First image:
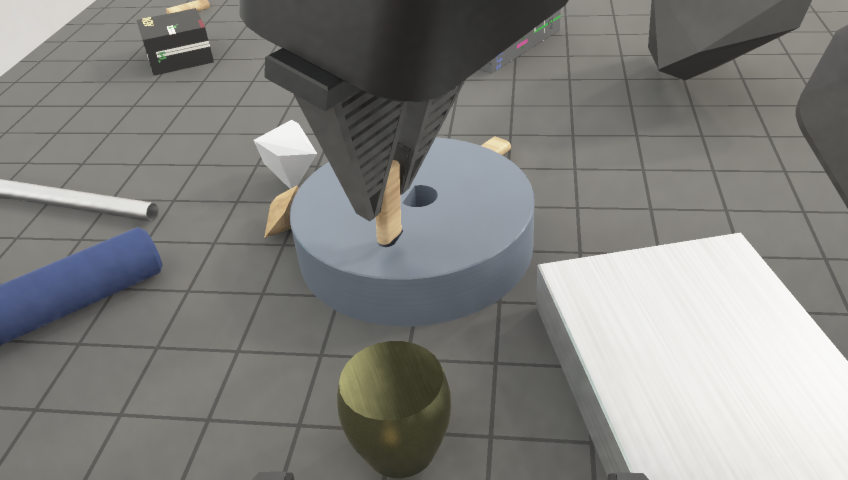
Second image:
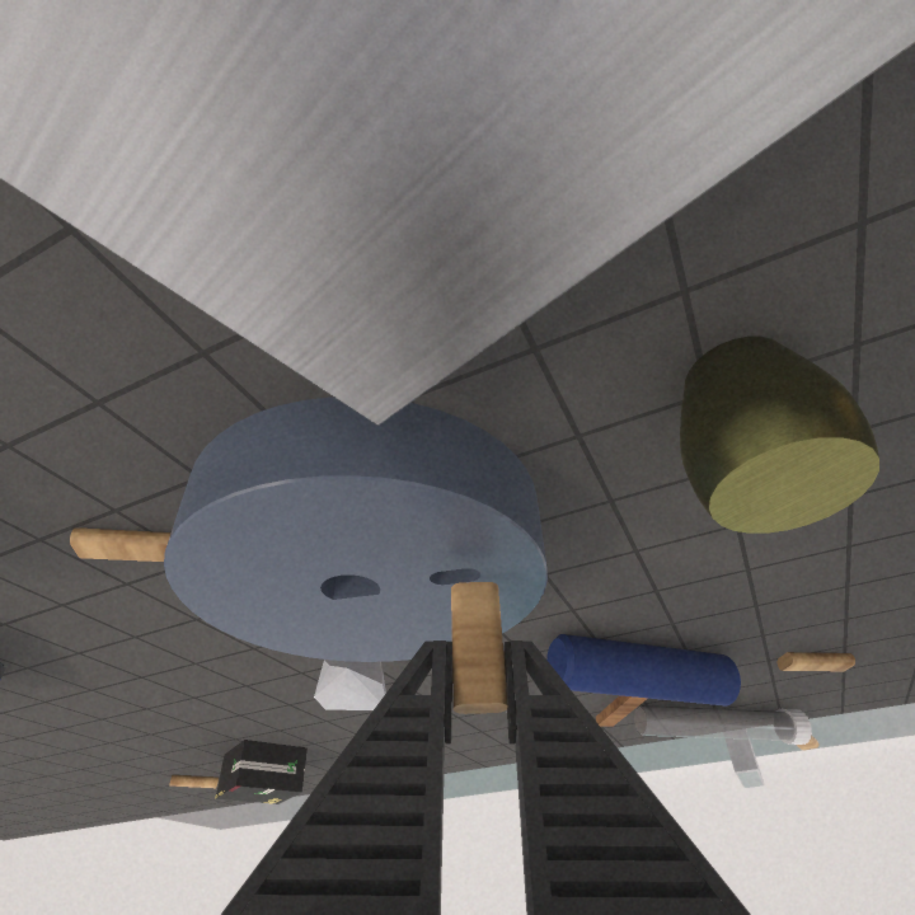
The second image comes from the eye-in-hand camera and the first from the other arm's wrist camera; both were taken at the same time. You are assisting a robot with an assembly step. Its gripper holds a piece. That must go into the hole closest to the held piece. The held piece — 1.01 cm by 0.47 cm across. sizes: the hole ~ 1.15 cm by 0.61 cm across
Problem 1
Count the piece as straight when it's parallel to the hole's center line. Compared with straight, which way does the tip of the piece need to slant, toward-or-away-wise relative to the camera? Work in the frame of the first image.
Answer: Toward the camera
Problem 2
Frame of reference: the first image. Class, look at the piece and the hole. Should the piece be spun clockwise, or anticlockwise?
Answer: anticlockwise
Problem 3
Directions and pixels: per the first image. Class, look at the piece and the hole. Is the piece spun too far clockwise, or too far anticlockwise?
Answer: clockwise
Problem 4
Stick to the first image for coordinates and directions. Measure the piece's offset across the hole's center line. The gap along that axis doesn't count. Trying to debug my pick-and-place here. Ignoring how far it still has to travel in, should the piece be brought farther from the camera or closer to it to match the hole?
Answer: Farther
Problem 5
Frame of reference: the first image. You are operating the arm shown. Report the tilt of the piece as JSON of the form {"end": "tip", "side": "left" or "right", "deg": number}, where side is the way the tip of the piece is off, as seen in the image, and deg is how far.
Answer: {"end": "tip", "side": "left", "deg": 3}
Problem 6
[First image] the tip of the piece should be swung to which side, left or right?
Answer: right
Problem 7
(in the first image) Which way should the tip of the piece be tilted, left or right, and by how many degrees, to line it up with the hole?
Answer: Right, 3 degrees
